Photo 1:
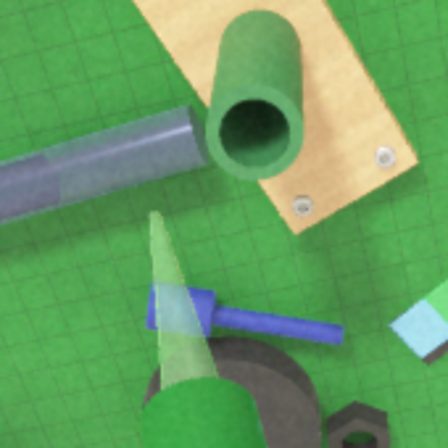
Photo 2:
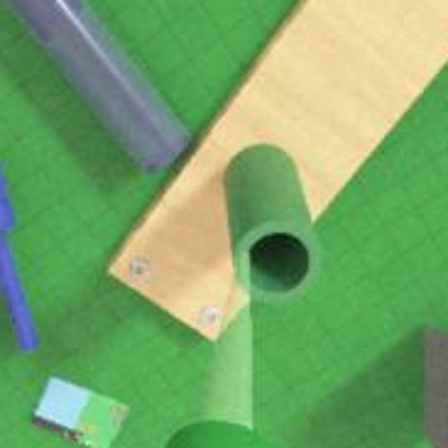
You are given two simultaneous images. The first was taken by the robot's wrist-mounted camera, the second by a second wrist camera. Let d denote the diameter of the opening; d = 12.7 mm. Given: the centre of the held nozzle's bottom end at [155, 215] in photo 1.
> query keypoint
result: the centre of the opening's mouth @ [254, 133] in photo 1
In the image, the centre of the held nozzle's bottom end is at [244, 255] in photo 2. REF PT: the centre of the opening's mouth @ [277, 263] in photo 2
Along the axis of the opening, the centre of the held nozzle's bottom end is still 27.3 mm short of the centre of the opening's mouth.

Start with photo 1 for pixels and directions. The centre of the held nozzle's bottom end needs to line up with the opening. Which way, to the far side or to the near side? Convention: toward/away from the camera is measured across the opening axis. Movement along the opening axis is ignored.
near side
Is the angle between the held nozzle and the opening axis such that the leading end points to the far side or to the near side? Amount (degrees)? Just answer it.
near side, 10°
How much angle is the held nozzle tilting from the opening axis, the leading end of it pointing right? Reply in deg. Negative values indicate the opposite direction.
-14
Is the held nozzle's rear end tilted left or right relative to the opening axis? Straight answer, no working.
right
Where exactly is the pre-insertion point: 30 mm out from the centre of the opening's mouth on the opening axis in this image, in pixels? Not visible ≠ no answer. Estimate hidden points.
[250, 203]
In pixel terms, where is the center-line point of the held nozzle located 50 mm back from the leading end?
[203, 443]
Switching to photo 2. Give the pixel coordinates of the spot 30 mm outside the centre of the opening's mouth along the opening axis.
[291, 332]
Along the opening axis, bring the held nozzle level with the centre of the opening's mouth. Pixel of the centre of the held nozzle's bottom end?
[235, 198]
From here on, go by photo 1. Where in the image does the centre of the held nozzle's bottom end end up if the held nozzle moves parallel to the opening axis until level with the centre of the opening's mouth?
[169, 151]
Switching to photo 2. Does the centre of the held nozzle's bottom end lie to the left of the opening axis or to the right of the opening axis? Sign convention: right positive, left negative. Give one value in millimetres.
-5.7
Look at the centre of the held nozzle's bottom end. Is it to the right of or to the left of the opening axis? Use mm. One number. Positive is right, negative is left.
-5.7
